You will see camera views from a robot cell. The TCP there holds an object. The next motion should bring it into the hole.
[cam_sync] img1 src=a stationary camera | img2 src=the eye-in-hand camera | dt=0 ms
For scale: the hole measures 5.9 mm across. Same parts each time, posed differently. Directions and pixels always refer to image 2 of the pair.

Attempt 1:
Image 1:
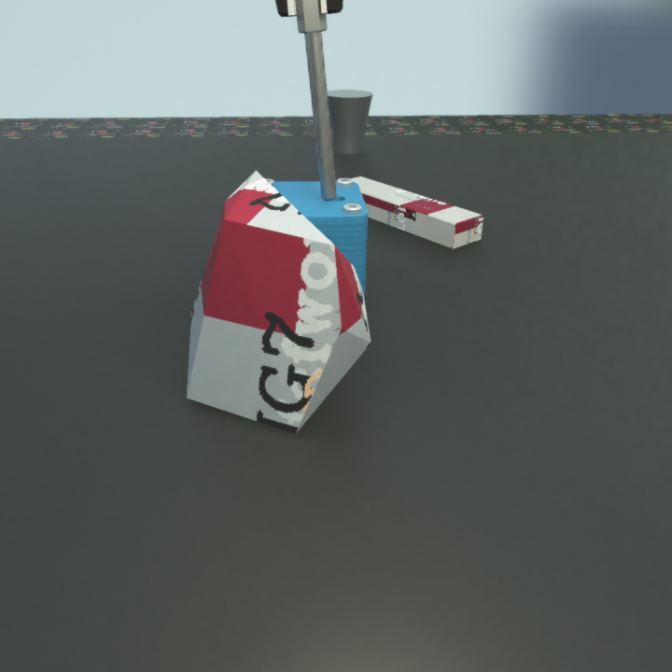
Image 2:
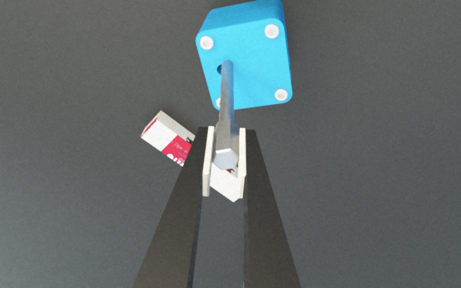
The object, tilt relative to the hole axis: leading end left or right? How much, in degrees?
6 degrees left

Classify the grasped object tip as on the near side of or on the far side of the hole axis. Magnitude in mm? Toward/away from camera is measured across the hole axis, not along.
3.8 mm to the near side

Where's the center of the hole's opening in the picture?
(222, 69)

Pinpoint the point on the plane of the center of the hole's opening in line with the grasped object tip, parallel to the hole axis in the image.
(227, 63)

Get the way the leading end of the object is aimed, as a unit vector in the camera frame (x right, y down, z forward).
[0.00, -0.60, 0.80]

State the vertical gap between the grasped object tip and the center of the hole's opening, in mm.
0.6

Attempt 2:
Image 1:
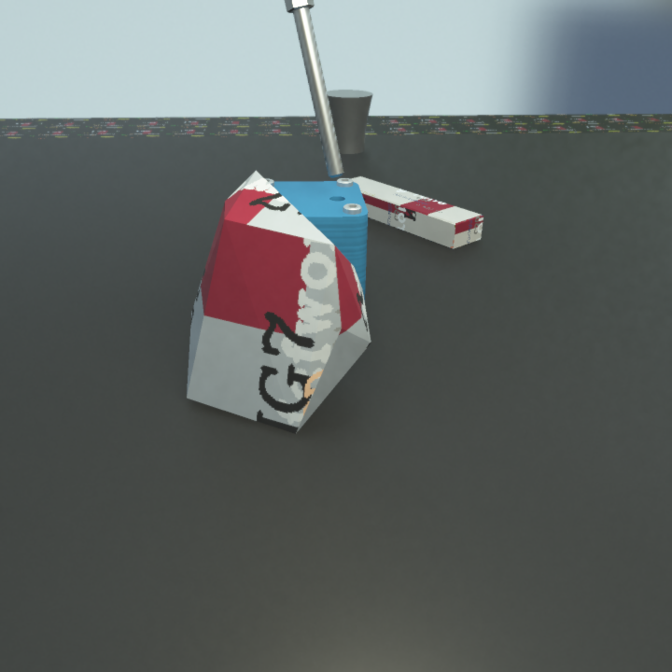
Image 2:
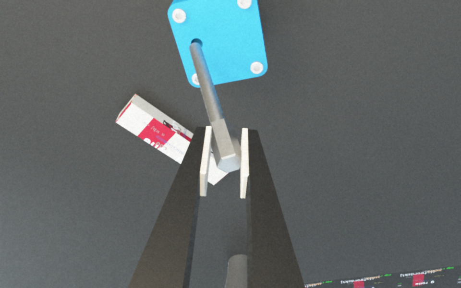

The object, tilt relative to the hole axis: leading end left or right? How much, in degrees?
17 degrees left

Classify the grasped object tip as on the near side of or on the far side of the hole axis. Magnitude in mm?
2.0 mm to the near side

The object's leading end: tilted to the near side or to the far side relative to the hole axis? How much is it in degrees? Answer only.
5 degrees to the near side

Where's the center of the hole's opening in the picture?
(196, 44)

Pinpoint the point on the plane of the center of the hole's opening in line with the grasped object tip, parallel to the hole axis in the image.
(196, 40)

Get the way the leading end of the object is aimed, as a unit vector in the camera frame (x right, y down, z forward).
[-0.22, -0.71, 0.67]

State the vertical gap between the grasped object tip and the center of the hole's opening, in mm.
8.8
